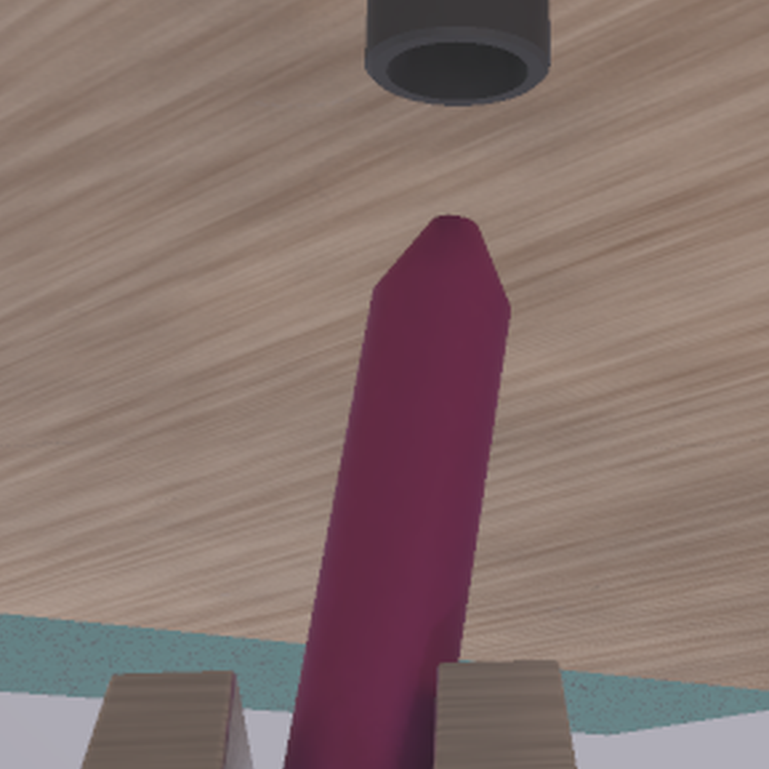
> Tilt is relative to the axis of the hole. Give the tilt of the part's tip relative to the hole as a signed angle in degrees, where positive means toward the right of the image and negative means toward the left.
+8°
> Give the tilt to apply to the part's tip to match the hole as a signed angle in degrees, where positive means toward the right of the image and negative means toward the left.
-8°
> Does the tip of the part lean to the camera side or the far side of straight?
It leans to the far side, by 3°.
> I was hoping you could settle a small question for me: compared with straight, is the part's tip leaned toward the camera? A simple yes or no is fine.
No
